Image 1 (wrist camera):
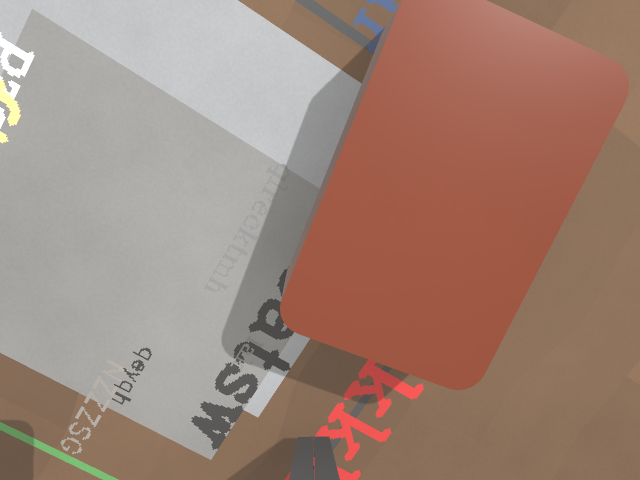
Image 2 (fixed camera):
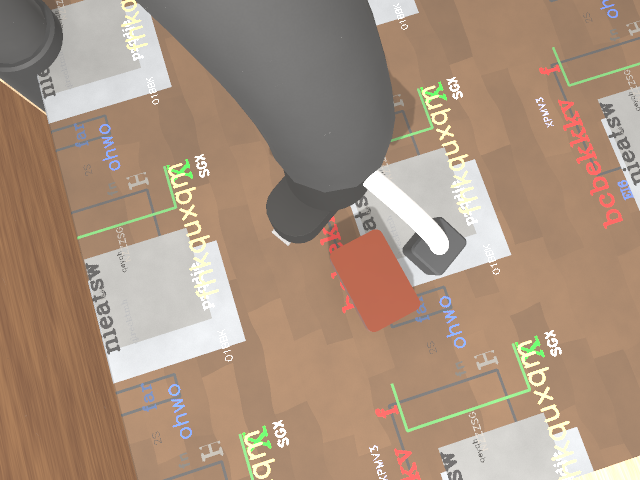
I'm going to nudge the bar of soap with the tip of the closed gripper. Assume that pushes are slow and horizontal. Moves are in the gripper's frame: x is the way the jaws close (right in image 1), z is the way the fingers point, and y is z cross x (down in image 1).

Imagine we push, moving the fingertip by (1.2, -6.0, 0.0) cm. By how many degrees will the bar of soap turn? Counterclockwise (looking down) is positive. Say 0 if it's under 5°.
-9

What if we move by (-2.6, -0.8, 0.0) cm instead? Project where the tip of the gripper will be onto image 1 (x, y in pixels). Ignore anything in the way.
(230, 440)
